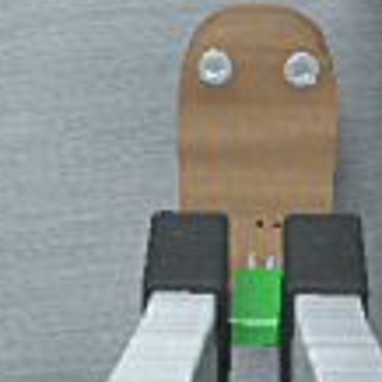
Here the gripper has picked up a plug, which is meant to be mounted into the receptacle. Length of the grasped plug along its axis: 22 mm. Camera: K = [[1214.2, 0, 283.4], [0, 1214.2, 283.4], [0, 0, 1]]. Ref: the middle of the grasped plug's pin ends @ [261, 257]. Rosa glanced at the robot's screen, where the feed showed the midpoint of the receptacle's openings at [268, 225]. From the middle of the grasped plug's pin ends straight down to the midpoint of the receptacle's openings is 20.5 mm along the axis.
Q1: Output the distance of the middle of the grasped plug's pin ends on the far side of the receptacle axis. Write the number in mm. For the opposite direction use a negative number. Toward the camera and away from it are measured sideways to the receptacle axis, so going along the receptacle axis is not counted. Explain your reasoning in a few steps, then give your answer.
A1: Tip at [261, 257], receptacle at [268, 225]
Gap along the axis ≈ 20.5 mm
Pushed straight in, it lands at [261, 208]
Its miss has a component of 16.9 px towards the camera
Scale that way ≈ 6.13 px/mm
Offset = 16.9 / 6.13 = 2.8 mm
Answer: -2.8
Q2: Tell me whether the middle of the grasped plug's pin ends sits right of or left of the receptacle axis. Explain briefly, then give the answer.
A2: Tip at [261, 257], receptacle at [268, 225]
Gap along the axis ≈ 20.5 mm
Pushed straight in, it lands at [261, 208]
Its miss has a component of 6.5 px left
Scale that way ≈ 6.49 px/mm
Offset = 6.5 / 6.49 = 1.0 mm
Answer: Left
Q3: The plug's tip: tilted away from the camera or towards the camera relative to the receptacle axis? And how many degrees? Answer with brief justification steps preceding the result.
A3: If it were straight, the plug would be seen about 21° from end-on
It's seen about 25° from end-on
Its tail end leans 25 - 21 = 4° away from the camera, so its tip points towards the camera
Answer: Towards, 4°
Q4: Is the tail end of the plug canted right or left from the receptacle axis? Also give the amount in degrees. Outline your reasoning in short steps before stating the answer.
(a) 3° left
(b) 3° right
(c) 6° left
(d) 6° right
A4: Tip at [261, 257]
20 mm back along its center line: [254, 326]
If it were straight, that would be at [261, 317]
The difference has a component of 7.0 px left
At about 8.13 px/mm, that's 7.0 / 8.13 = 0.9 mm
Its tail end leans asin(0.9 / 20) = 3° that way, so its tip points right
Answer: a
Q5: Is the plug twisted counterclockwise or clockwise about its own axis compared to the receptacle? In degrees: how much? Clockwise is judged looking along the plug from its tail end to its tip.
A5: Unclear from this view: probably between 11° clockwise and 29° counterclockwise. A closer look or another angle would help.
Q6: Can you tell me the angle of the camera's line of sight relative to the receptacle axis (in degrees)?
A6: 20°
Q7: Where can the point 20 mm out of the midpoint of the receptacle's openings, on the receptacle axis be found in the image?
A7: [268, 274]
